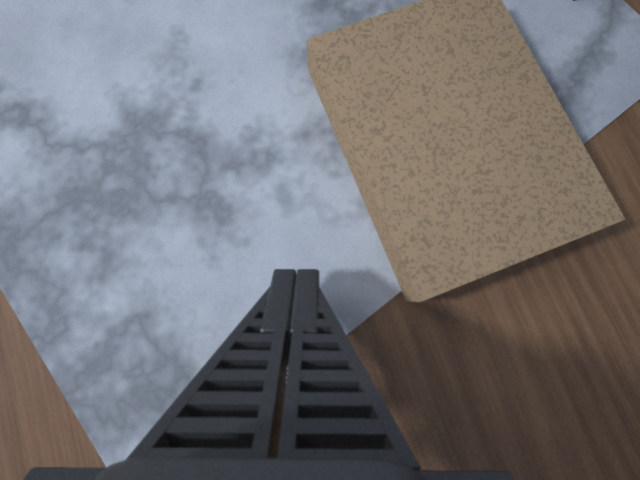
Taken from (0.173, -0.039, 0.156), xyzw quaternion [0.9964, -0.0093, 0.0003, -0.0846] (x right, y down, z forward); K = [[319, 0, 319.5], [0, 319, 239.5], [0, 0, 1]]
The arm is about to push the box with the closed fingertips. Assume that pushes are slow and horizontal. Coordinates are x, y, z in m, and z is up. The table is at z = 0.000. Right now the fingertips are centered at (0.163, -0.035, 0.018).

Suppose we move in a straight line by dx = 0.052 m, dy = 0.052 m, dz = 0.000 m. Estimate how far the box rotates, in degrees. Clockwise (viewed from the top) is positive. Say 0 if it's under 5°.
0

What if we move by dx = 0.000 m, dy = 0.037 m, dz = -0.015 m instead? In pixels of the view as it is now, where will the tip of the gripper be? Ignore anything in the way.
(298, 210)

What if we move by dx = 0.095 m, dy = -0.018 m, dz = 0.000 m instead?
(524, 324)

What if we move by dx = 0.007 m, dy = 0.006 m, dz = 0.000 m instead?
(313, 269)
